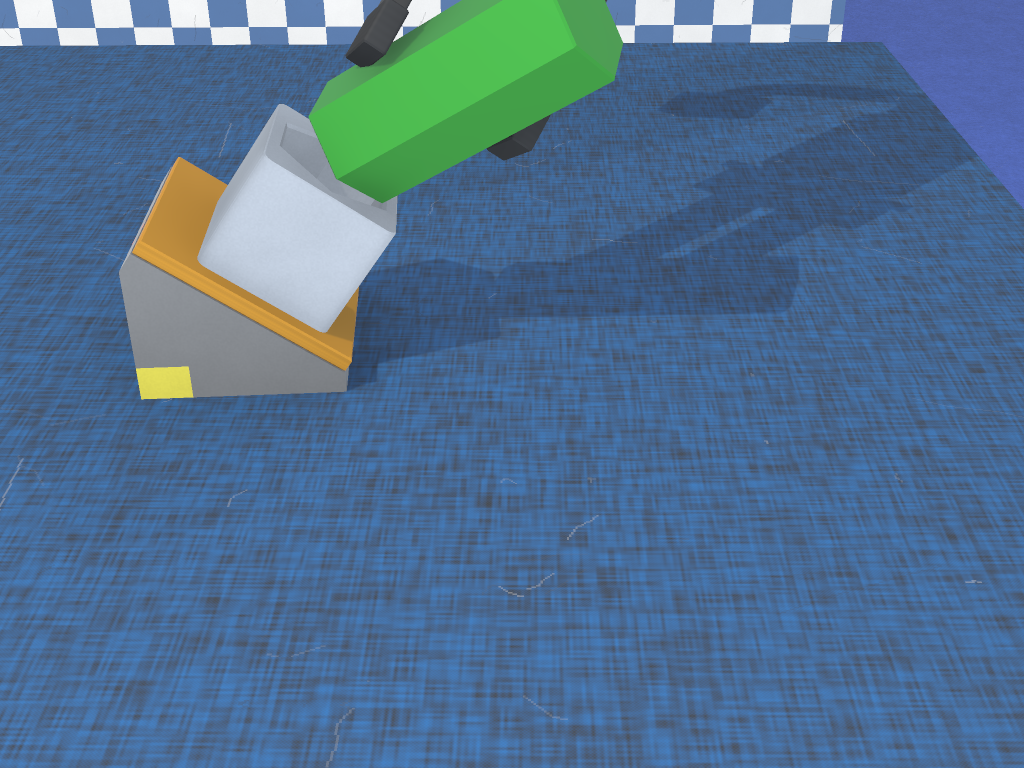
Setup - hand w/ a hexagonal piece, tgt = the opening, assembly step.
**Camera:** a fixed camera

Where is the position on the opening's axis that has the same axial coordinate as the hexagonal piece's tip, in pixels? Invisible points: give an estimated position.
(351, 143)
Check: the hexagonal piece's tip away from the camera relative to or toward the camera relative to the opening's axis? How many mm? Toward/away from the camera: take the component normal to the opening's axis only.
0.8 mm away
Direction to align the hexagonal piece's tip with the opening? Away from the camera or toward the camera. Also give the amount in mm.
0.8 mm toward
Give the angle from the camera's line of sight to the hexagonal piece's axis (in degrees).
58
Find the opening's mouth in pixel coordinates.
(335, 166)
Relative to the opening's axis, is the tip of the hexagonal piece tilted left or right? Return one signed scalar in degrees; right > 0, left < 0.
-22
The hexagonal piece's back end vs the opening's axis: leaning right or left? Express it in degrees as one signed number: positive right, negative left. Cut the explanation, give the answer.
+22
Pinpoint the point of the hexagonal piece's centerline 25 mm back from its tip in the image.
(415, 108)
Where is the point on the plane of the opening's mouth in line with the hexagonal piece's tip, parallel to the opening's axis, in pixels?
(338, 166)
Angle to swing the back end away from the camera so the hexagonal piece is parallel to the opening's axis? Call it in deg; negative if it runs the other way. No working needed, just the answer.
+17
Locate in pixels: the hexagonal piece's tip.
(353, 143)
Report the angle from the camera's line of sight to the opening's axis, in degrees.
71
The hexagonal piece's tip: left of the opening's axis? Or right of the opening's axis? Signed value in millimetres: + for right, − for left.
+0.6
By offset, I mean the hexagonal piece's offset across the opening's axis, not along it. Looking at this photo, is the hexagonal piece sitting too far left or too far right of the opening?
It's sitting too far right.
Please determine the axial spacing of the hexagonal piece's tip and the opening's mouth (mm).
8.8
